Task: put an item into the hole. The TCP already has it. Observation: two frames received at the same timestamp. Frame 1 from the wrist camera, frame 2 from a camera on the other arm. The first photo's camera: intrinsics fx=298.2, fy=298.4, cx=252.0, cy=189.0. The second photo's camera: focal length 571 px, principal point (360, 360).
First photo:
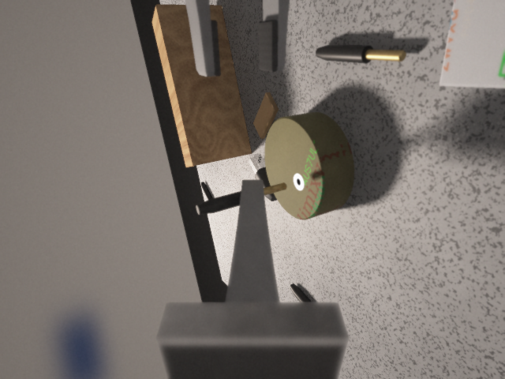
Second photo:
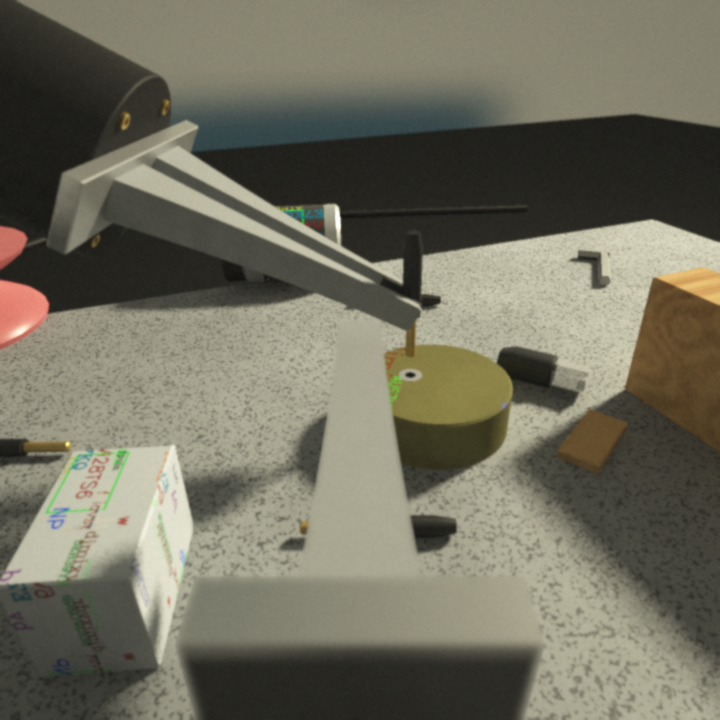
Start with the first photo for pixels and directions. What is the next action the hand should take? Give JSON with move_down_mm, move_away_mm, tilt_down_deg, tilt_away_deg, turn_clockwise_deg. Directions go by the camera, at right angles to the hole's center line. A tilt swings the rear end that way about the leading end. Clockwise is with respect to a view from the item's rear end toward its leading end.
{"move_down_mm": -0.1, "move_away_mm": 0.2, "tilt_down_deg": 0, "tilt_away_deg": 0, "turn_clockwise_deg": 0}
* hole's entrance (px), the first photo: (298, 181)
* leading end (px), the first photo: (285, 185)
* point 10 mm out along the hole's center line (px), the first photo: (283, 186)
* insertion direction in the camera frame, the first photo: [0.89, -0.24, 0.40]
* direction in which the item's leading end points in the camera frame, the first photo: [0.89, -0.24, 0.40]
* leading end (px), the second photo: (410, 355)
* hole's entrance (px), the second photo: (410, 375)
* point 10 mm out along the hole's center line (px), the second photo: (410, 353)
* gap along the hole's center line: 9.1 mm
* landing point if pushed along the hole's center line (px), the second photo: (409, 375)
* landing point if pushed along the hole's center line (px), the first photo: (298, 182)
